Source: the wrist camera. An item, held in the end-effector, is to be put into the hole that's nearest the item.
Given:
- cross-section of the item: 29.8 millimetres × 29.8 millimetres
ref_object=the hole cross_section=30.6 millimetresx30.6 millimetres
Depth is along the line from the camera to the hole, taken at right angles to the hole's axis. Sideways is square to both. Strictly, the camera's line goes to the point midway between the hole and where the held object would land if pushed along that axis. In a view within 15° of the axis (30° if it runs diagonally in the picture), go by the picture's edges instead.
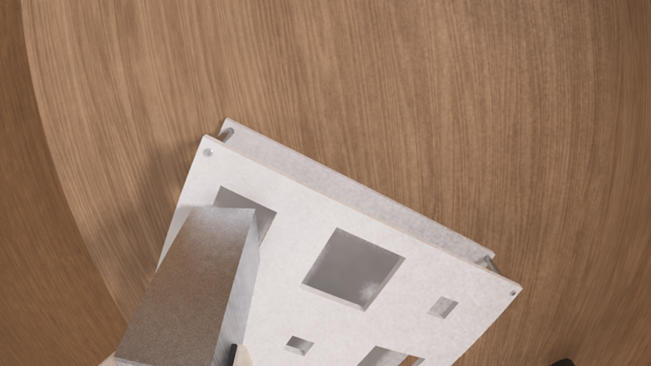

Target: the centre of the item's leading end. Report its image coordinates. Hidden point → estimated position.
(228, 233)

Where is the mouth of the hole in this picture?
(237, 223)

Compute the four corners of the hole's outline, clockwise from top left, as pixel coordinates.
(220, 185), (277, 212), (253, 258), (200, 234)

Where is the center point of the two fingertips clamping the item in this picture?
(191, 342)

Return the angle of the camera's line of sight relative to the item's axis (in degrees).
39

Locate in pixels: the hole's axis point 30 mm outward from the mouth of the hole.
(223, 257)

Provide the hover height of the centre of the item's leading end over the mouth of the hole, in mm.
7

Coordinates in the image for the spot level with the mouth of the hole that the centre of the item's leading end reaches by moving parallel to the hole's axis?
(230, 226)

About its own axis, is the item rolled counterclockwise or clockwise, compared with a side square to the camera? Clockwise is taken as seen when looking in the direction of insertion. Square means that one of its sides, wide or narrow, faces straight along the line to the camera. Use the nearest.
counterclockwise

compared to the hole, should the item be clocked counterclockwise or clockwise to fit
clockwise

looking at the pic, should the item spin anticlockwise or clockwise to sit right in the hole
clockwise

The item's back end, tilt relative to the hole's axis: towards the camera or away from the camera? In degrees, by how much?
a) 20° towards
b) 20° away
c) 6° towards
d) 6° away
d

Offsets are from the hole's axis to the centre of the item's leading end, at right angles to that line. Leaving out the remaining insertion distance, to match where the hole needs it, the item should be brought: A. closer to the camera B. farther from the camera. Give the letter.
A

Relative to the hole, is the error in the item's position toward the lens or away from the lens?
Away from the lens

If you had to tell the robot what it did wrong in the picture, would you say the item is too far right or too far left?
I'd say it's too far left.

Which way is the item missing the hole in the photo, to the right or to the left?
It's missing it to the left.
